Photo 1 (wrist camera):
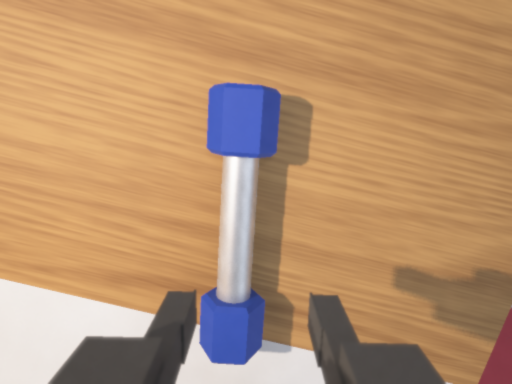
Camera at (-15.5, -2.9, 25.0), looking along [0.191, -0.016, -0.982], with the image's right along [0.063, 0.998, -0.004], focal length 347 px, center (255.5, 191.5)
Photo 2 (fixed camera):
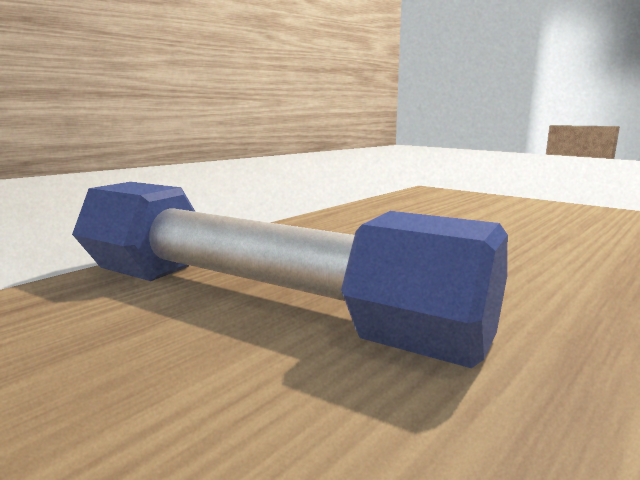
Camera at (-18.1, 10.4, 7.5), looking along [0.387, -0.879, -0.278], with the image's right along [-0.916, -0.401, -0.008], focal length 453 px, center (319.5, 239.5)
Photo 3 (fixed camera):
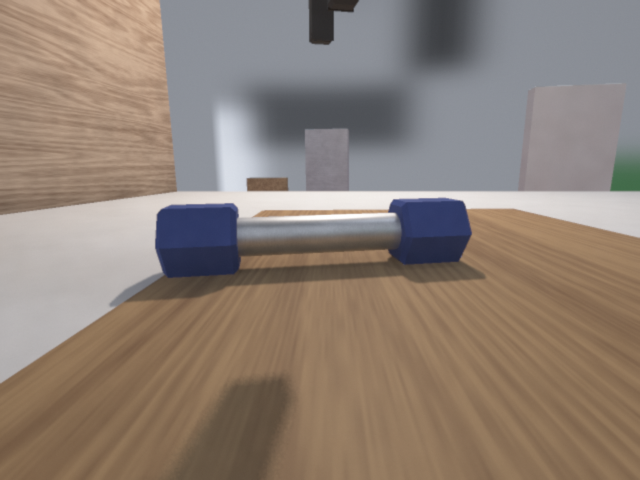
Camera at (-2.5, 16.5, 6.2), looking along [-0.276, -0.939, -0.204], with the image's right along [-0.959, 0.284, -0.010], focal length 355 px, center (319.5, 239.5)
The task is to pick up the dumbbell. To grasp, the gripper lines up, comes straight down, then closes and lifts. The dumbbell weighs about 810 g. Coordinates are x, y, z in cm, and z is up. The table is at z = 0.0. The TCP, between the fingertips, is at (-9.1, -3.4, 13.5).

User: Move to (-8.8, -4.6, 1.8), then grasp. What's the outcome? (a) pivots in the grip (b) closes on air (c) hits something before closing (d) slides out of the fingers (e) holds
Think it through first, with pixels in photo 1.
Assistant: Open fingertips: (209, 223) and (266, 225)
Their height above the table: 1.8 cm
Way in: clear.
The fingers overlap it by 1.4 cm from their tips.
Width at the pads: 2.4 cm
Once gripped, the pads press on it head-on.
Weight: about 810 g
Center of mass: (237, 227), 0.2 cm horizontally from the middle of where it's gripped
The pads can hold that.
Answer: e

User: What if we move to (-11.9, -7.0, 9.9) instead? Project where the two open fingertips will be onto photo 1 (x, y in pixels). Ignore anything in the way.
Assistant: (124, 211) and (214, 213)

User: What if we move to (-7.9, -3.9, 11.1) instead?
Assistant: (199, 304) and (291, 306)

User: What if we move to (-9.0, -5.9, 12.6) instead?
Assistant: (138, 300) and (241, 302)

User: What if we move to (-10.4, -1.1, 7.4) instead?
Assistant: (259, 221) and (335, 222)

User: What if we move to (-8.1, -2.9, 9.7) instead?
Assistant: (223, 282) and (308, 284)

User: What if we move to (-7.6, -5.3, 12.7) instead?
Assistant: (156, 333) and (258, 335)

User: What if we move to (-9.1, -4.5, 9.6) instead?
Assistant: (189, 265) and (274, 267)
